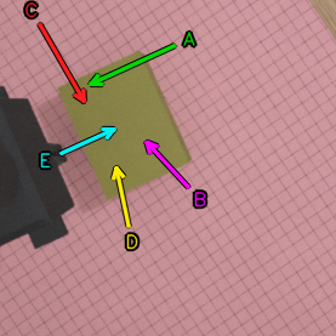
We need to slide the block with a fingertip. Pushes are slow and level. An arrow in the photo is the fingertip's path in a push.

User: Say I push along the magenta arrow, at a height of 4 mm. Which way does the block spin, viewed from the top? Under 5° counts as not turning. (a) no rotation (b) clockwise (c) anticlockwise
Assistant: a
